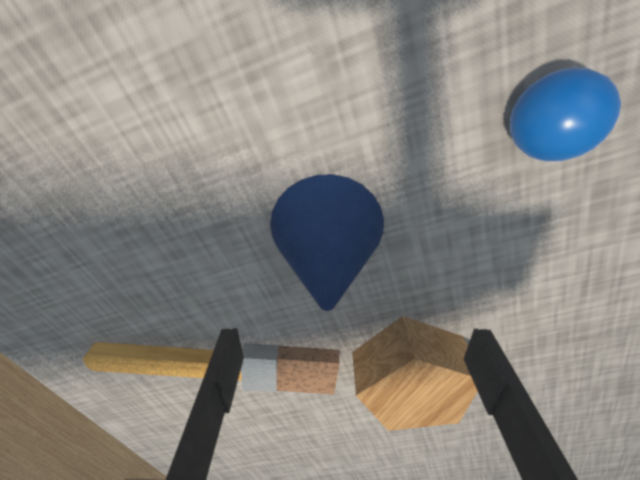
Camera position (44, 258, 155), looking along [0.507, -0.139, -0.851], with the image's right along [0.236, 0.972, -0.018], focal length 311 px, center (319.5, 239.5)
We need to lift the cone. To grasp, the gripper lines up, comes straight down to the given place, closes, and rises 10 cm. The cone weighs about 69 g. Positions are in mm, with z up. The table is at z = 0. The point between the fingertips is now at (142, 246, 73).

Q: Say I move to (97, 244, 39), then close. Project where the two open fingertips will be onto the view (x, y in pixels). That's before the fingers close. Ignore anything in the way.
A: (218, 206) and (432, 204)

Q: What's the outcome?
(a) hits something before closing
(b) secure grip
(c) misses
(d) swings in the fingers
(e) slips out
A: c

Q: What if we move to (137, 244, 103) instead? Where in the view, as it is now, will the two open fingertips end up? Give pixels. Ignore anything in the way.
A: (207, 414) and (500, 417)

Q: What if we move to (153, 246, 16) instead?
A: (271, 274) and (428, 274)

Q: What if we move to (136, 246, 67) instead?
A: (240, 321) and (461, 321)

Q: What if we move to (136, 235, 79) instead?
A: (205, 348) and (444, 349)

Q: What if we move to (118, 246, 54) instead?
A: (231, 267) and (449, 267)
